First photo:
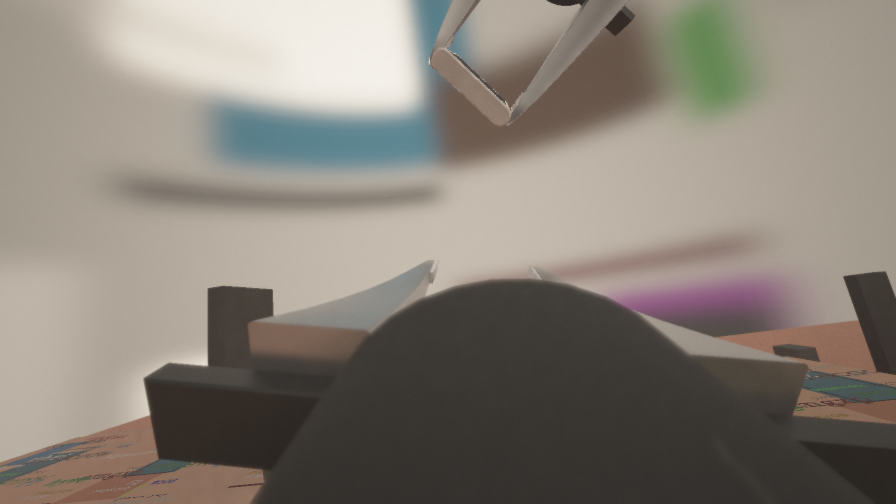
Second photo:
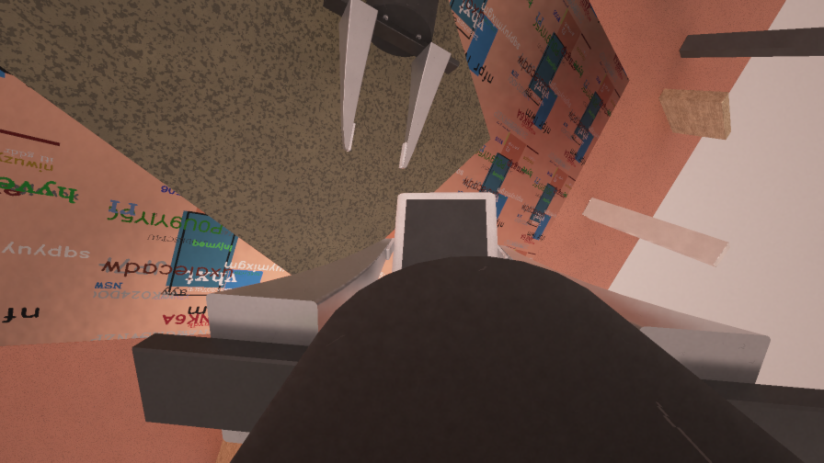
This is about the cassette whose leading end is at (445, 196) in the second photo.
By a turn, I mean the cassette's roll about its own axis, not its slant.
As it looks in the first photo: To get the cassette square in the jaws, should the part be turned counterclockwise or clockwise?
Counterclockwise
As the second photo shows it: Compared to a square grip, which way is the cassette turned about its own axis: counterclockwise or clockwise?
Counterclockwise
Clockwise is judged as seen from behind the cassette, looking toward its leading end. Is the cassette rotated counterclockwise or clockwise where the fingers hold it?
Counterclockwise
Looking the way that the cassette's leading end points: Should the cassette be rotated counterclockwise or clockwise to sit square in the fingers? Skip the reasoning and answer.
Clockwise
